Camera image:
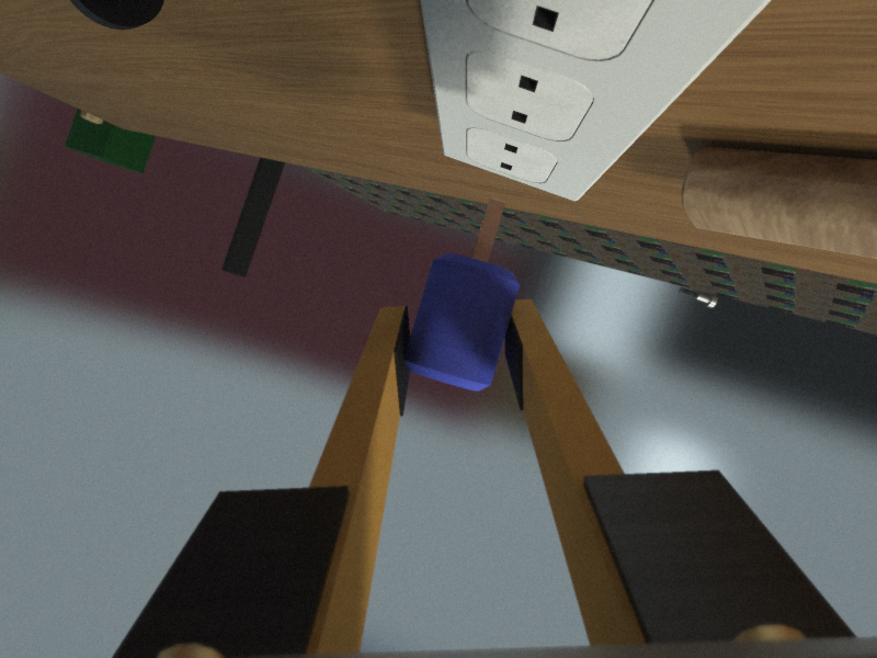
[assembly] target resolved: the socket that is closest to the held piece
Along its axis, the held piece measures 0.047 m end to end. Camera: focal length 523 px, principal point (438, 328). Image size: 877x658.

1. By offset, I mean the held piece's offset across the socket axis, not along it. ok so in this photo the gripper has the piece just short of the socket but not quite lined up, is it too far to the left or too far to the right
too far to the right
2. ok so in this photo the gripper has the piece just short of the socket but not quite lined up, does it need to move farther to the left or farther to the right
farther to the left
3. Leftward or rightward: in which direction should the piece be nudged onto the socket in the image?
Leftward
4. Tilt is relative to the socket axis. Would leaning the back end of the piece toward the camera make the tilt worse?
Yes
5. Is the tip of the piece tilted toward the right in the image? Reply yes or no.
no
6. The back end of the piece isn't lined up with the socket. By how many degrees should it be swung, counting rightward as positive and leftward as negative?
-3.7°
